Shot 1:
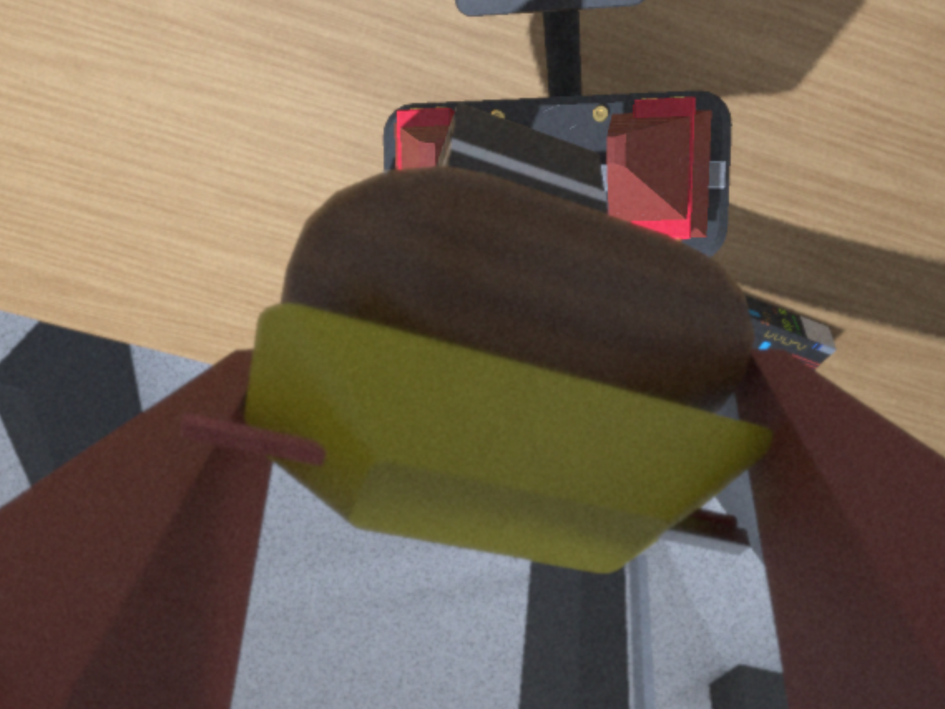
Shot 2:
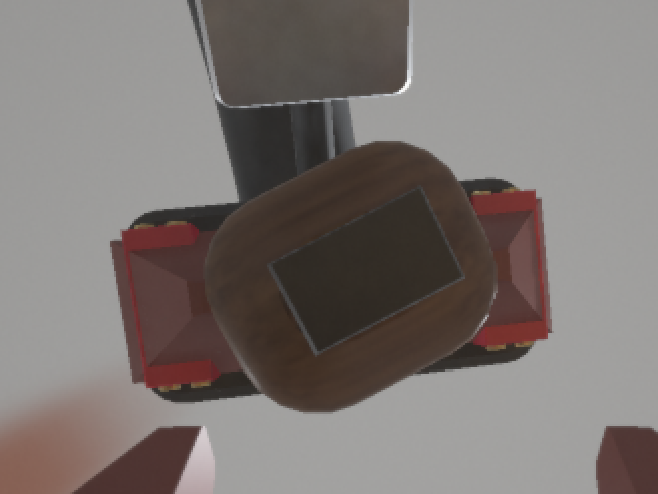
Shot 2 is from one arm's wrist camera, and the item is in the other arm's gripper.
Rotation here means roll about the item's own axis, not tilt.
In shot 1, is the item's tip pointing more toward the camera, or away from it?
Away
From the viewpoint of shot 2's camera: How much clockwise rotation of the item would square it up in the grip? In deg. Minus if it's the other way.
21
